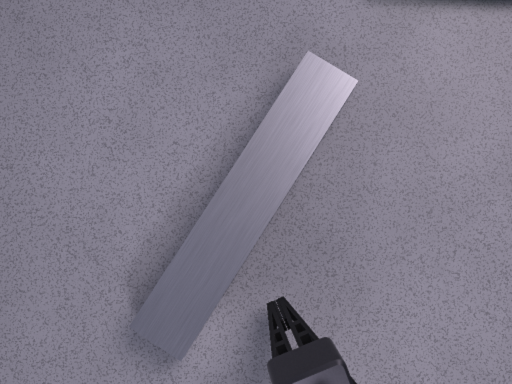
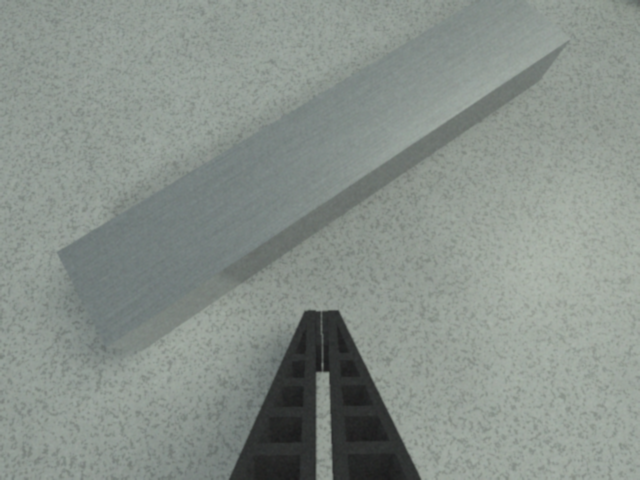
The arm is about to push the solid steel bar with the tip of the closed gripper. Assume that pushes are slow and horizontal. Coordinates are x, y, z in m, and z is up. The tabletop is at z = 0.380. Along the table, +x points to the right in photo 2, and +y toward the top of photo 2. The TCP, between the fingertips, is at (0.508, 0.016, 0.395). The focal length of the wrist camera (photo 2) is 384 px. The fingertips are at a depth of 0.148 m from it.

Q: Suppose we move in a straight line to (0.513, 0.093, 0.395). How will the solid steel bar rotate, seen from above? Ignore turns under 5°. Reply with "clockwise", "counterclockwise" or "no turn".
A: clockwise

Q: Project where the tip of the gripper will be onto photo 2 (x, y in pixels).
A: (331, 150)
